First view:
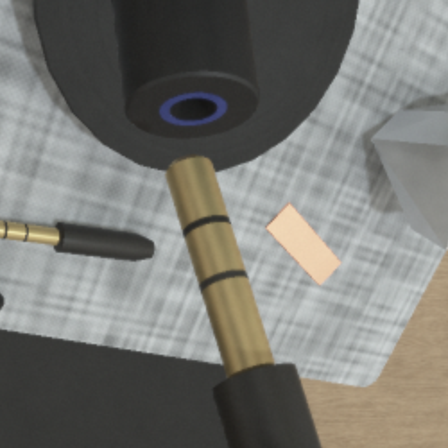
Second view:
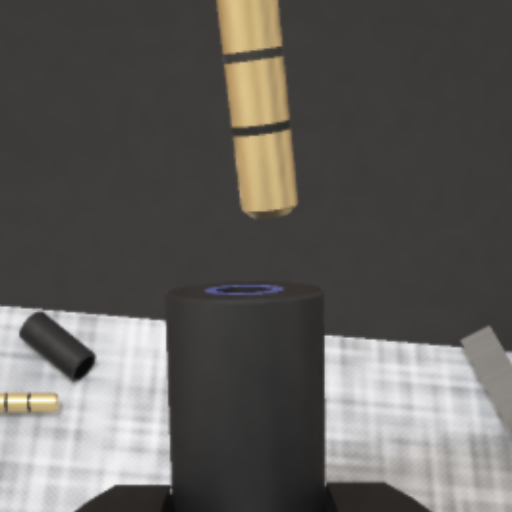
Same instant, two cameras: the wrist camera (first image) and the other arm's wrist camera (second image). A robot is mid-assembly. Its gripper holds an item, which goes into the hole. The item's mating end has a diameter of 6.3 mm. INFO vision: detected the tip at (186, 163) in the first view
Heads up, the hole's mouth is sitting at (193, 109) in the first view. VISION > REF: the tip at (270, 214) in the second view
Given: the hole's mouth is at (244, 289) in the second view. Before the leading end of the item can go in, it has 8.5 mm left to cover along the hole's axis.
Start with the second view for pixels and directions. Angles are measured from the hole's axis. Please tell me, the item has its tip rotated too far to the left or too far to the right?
Too far to the right.
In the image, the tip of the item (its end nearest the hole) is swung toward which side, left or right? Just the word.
right
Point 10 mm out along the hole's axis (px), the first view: (202, 180)
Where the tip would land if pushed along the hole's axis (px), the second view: (271, 290)
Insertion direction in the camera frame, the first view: [-0.13, -0.99, 0.09]
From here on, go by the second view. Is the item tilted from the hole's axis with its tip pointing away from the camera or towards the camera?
Away
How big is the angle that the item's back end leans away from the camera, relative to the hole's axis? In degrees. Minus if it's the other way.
-8
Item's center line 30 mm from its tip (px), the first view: (253, 378)
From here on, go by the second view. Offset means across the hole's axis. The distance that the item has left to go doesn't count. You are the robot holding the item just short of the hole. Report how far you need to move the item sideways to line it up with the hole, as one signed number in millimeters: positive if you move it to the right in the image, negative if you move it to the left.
-3 mm
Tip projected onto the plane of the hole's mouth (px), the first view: (178, 101)
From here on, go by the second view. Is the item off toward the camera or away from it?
toward
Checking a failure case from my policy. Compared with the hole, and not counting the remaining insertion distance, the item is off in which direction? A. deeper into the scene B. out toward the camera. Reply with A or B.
B
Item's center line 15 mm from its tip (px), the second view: (255, 74)
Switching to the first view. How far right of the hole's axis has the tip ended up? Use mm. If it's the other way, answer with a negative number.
-2
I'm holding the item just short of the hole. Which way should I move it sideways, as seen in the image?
Right.
